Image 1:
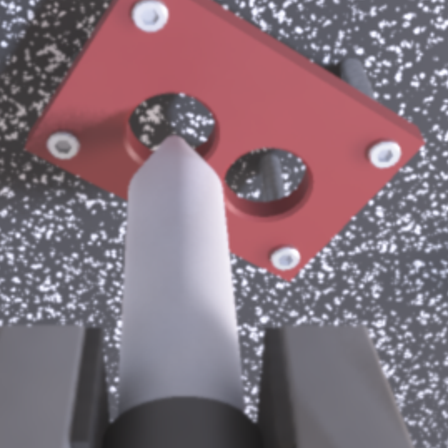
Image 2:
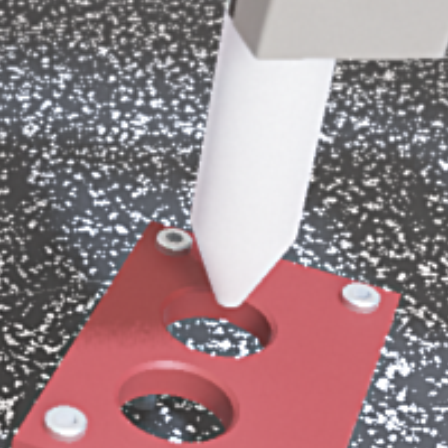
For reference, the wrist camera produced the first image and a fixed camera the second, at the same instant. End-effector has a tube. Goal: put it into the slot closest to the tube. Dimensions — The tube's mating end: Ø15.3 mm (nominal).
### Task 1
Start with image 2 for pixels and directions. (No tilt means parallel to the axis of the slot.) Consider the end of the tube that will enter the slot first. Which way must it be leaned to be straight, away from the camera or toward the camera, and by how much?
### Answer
Toward the camera, 2°

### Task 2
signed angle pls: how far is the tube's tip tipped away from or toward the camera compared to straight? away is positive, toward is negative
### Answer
+2°

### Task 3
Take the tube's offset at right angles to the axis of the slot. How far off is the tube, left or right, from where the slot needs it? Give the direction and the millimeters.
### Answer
0.8 mm right
